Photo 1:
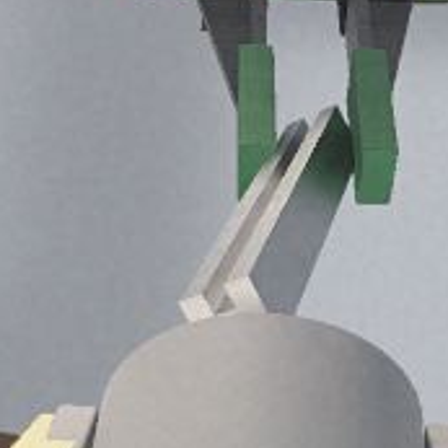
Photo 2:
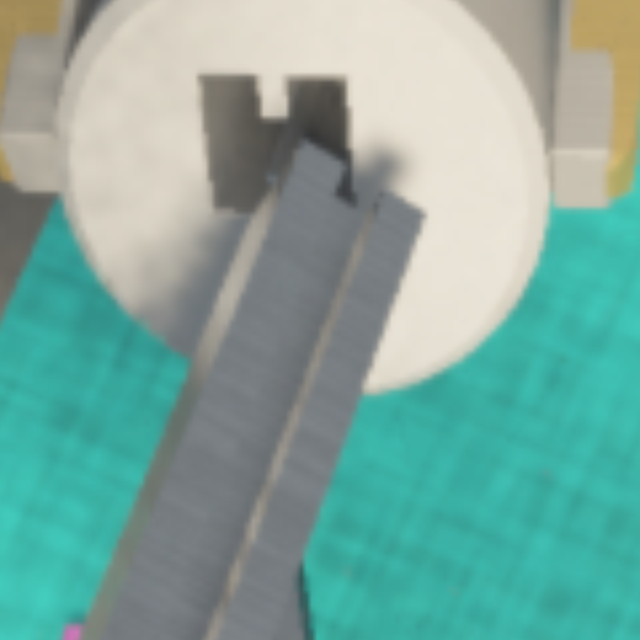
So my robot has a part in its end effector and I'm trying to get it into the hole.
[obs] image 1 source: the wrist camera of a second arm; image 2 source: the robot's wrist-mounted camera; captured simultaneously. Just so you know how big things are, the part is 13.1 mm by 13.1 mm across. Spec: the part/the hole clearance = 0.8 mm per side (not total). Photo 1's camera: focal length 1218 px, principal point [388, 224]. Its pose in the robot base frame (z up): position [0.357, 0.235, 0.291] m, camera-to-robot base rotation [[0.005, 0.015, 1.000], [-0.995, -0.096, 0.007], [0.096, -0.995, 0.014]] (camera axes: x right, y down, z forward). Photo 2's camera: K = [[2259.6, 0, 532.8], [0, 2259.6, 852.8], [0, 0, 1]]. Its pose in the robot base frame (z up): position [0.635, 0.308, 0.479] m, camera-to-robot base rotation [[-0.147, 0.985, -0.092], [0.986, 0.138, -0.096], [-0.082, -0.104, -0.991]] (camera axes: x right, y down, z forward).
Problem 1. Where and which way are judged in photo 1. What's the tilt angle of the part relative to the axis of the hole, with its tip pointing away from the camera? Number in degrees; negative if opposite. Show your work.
Tip at [231, 322]
50 mm back along its center line: [287, 210]
If it were straight, that would be at [248, 142]
The difference has a component of 55.5 px farther from the camera
At about 3.93 px/mm, that's 55.5 / 3.93 = 14.1 mm
Its rear end leans asin(14.1 / 50) = 16° that way, so its tip points closer to the camera
So: -16
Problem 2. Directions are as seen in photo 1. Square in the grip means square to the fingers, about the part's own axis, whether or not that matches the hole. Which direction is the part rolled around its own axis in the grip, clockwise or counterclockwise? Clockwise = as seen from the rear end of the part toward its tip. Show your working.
Across its tip, its midline runs from [212, 289] to [249, 355]
Square in the fingers, that would run from [231, 286] to [230, 357]
So it's rolled about 29° clockwise
So: Clockwise
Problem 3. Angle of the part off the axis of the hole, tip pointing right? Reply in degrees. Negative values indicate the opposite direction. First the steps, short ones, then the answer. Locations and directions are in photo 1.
Tip at [231, 322]
50 mm back along its center line: [287, 210]
If it were straight, that would be at [248, 142]
The difference has a component of 44.2 px right
At about 5.02 px/mm, that's 44.2 / 5.02 = 8.8 mm
Its rear end leans asin(8.8 / 50) = 10° that way, so its tip points left
So: -10
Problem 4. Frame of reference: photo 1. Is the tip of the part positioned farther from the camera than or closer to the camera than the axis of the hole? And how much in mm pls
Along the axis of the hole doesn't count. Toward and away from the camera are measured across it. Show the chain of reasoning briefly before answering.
Photo 1: tip at [231, 322], hole at [276, 397]
Photo 2: tip at [337, 216], hole at [277, 147]
Let g be the gap along the axis, d the offset away from photo 1's camera, and s the offset to the right in photo 1
s ≈ -8.2 mm
In photo 1 it looks 12.0 mm out along the axis: 0.75 g - 0.66 d - 0.02 s = 12.0
In photo 2 it looks 3.9 mm out along the axis: 0.47 g + 0.82 d + 0.33 s = 3.9
Solving: g = 15.2 mm, d = -0.7 mm
So: Closer, 0.7 mm
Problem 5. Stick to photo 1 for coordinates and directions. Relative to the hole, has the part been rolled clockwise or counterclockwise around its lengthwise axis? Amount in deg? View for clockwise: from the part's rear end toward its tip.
Clockwise, 32°
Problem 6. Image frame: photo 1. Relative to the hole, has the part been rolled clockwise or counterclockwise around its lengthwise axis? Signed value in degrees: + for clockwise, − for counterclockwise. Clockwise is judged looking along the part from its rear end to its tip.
32
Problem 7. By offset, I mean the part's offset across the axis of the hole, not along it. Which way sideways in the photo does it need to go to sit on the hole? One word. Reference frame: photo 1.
right
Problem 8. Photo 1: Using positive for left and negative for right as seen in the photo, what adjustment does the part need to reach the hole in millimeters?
-8.2 mm
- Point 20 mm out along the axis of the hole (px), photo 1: [281, 308]
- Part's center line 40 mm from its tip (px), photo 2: [210, 545]
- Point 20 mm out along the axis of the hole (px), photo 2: [245, 245]
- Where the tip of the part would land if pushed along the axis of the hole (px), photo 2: [357, 142]
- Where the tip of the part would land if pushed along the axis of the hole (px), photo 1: [224, 391]
